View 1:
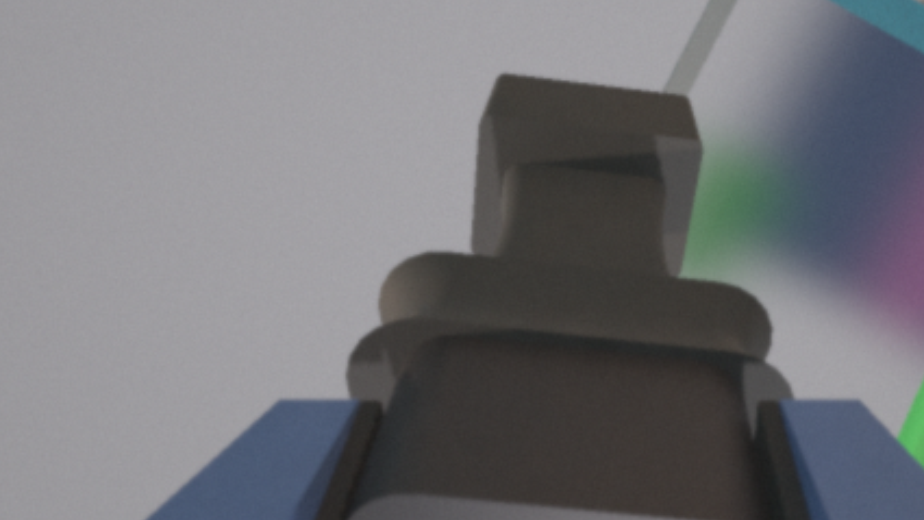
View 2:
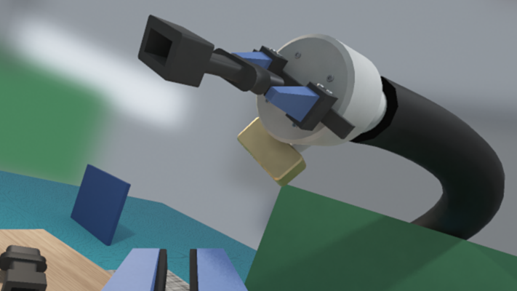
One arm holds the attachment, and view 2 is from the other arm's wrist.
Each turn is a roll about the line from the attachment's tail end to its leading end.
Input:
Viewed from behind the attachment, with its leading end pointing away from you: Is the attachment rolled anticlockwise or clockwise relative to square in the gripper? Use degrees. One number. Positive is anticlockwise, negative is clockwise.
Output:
-7

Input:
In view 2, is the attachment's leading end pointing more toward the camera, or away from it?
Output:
toward

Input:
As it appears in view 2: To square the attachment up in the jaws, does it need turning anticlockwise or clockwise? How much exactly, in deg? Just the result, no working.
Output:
clockwise, 7°
